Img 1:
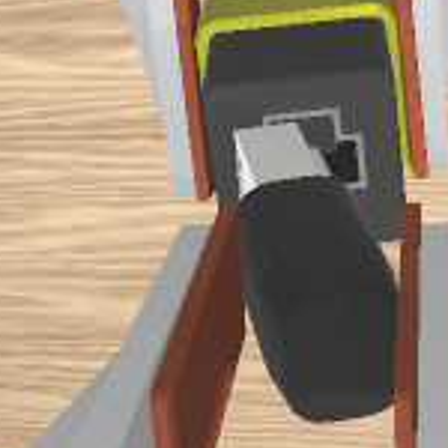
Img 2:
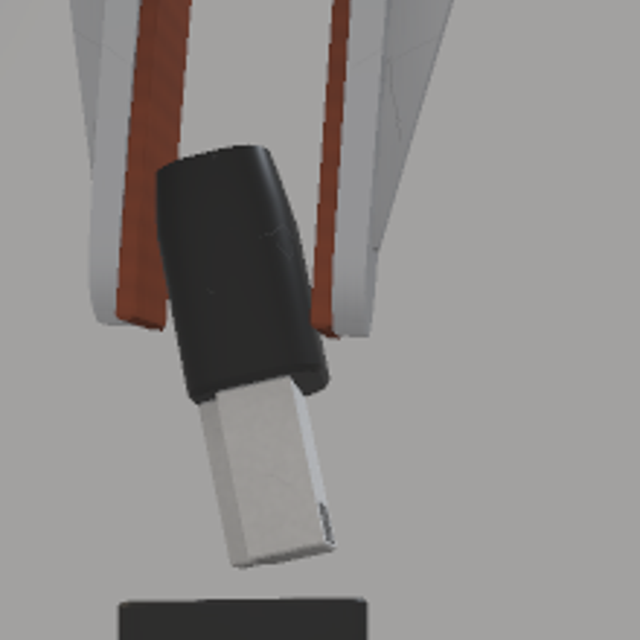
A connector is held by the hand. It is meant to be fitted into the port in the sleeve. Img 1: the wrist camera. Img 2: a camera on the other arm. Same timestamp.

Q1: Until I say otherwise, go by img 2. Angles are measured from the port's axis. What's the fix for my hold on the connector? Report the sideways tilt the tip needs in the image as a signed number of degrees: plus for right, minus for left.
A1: -11°

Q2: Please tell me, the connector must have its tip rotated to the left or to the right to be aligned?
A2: To the left.

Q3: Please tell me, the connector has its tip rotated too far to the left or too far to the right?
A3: Too far to the right.

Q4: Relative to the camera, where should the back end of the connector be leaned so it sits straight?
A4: Toward the camera

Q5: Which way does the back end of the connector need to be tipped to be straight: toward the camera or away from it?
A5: The back end needs to be tipped toward the camera.

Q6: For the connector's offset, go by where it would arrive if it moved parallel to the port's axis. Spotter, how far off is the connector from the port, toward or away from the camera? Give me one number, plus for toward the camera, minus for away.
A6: +2 mm

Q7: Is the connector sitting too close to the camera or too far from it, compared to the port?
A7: Too close

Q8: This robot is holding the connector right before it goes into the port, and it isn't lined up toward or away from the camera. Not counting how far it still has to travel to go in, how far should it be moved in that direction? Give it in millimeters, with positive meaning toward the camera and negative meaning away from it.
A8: -2 mm

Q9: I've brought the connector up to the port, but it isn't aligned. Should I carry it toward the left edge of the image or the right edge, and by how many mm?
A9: The left edge, 4 mm
